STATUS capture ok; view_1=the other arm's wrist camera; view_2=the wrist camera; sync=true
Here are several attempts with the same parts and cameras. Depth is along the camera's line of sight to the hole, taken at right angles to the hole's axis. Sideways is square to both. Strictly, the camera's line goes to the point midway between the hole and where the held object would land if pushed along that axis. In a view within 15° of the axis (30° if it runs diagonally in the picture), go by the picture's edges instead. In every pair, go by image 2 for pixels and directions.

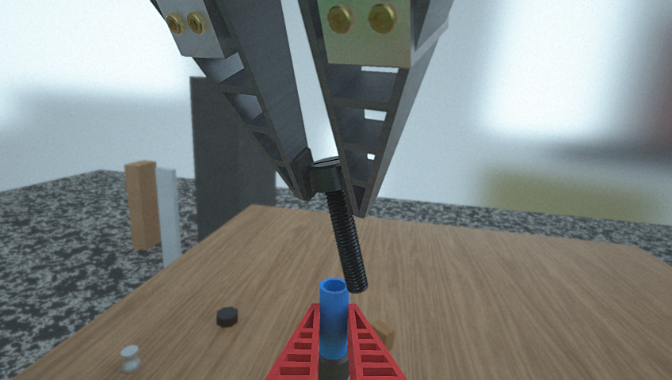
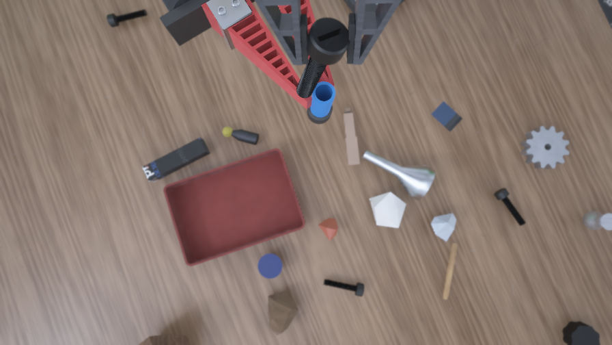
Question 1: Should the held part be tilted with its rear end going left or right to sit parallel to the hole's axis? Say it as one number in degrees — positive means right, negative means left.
-9

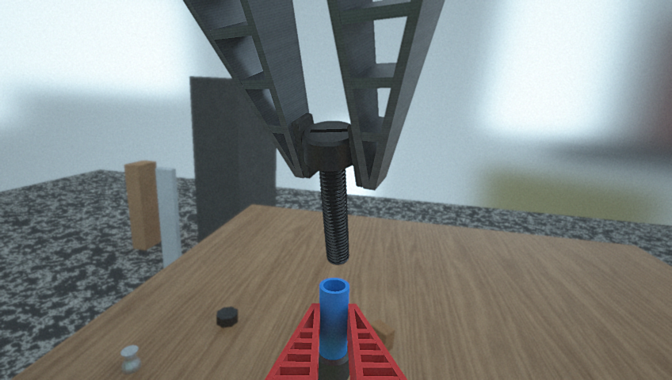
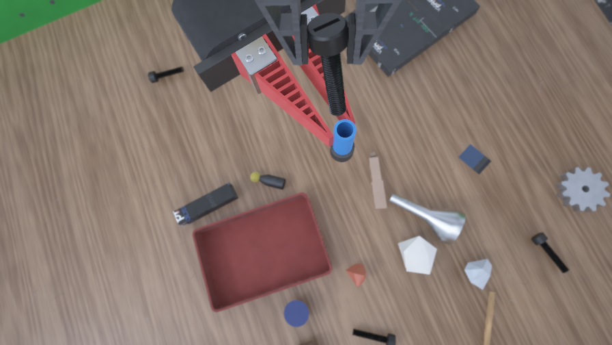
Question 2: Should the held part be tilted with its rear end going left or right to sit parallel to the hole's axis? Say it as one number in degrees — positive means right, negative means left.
9
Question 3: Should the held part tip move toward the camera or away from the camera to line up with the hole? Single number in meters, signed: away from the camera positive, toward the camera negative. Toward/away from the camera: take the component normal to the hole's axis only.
-0.0043

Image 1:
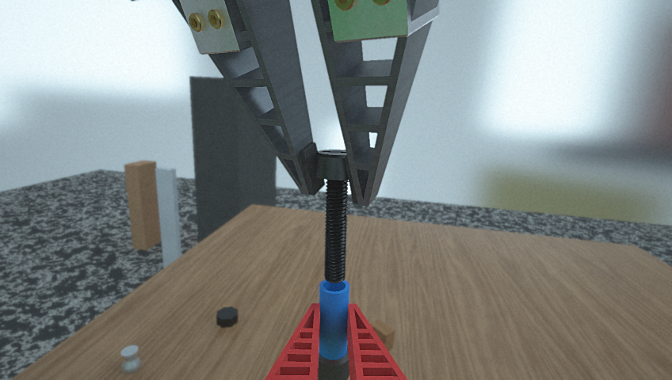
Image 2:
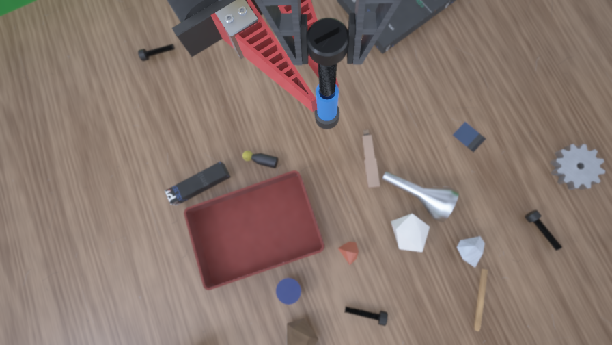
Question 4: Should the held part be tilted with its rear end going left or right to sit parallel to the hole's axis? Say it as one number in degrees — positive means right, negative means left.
0
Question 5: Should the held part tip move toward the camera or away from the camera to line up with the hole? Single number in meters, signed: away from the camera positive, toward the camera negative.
0.0000

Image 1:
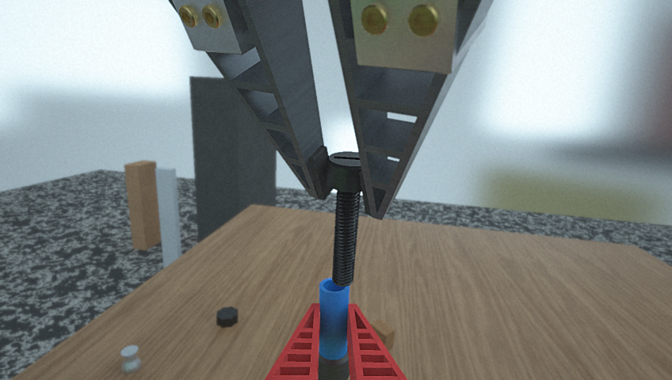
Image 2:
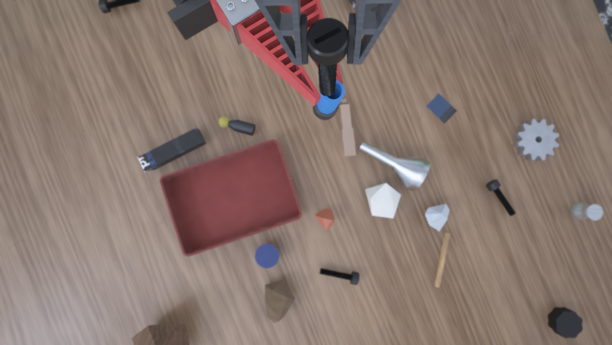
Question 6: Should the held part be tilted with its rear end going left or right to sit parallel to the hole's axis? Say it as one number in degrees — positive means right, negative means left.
9

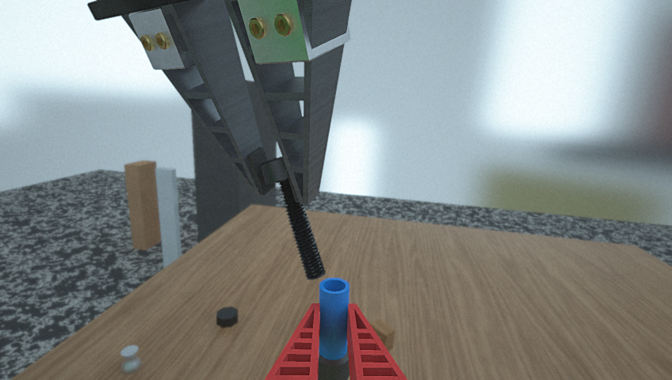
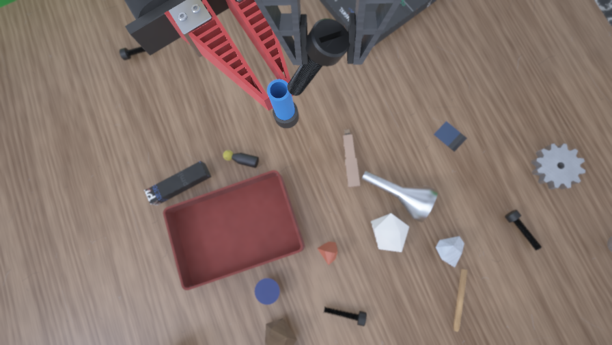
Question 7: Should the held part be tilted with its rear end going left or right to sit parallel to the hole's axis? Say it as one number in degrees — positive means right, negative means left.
-21

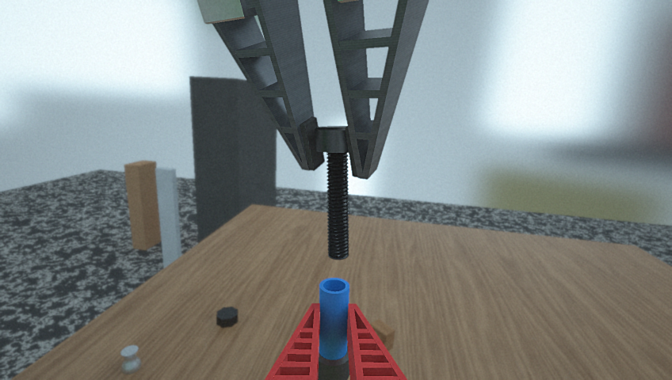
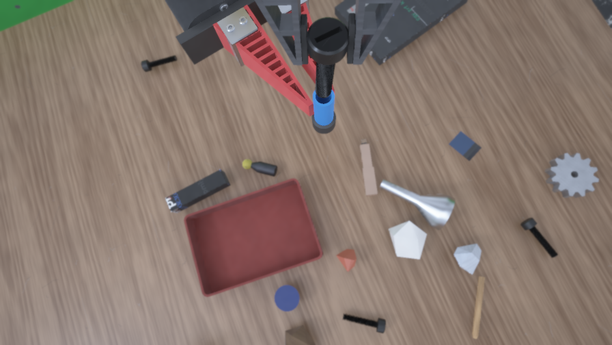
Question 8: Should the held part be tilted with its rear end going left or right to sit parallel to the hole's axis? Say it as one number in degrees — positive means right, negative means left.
-3
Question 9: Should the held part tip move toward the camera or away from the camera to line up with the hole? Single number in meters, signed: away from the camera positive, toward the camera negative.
0.0022
